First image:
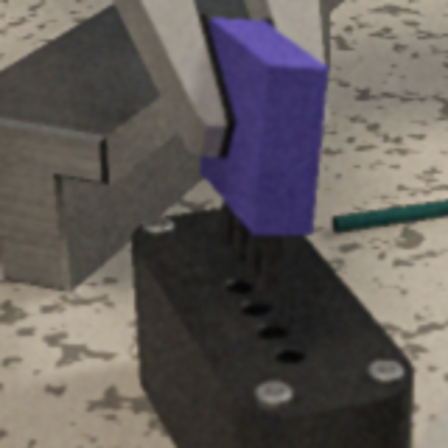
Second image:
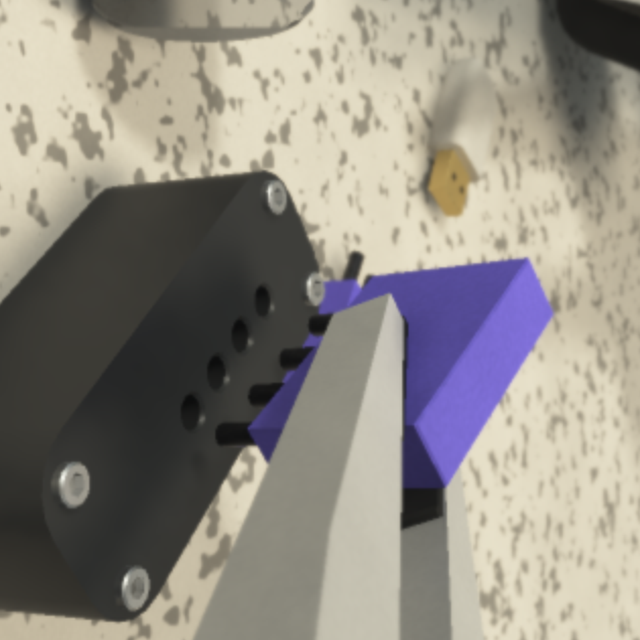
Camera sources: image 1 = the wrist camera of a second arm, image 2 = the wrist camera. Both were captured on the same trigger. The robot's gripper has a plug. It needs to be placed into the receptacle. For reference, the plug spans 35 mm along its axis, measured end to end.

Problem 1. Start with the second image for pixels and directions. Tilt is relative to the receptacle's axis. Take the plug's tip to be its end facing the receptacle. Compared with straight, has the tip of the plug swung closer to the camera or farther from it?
farther
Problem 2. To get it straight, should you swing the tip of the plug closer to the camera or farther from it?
closer
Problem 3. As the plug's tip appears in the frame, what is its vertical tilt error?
Tip tilted down
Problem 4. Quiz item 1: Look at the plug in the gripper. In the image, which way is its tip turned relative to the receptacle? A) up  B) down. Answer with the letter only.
B
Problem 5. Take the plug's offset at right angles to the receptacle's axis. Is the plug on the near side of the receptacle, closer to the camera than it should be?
Yes
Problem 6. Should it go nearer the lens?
No
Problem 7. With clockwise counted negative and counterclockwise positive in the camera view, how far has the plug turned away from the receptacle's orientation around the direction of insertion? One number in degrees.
-4°
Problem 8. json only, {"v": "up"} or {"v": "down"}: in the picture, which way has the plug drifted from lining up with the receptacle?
{"v": "down"}
